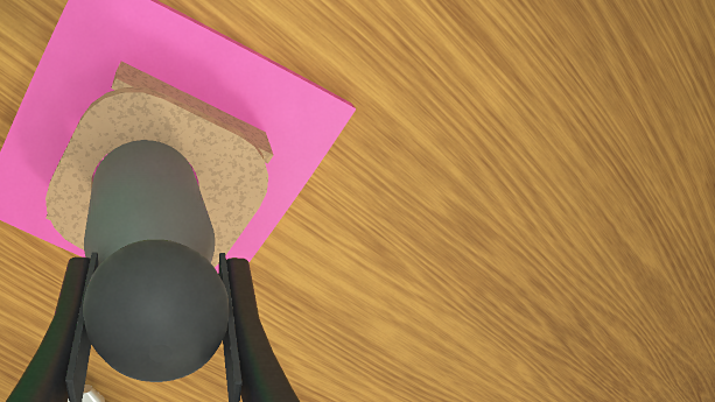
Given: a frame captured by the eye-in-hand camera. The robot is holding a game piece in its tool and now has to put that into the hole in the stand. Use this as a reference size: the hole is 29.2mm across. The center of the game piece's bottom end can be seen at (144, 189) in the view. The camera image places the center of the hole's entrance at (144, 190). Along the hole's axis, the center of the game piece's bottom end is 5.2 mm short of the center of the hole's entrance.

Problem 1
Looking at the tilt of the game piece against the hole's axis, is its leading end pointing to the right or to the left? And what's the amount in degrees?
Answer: 3.7 deg left

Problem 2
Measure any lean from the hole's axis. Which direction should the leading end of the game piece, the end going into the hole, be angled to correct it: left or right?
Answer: right

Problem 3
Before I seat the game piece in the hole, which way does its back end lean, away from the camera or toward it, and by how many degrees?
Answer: Toward the camera, by 10.0 degrees.

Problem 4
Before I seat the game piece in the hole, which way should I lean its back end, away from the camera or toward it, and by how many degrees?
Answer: Away from the camera, by 10.0 degrees.

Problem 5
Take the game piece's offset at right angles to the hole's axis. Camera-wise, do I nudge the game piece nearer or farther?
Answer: farther

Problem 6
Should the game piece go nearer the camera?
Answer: No

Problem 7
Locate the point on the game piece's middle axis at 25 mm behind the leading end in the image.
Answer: (148, 230)

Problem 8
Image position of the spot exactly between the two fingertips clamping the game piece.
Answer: (158, 271)

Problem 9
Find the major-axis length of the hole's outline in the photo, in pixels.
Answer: 109

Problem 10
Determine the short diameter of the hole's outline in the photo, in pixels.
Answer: 93

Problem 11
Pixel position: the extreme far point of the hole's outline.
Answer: (140, 235)

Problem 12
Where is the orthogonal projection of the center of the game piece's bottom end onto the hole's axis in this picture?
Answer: (143, 201)

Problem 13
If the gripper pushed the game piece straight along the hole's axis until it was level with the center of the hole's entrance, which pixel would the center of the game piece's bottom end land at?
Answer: (145, 179)
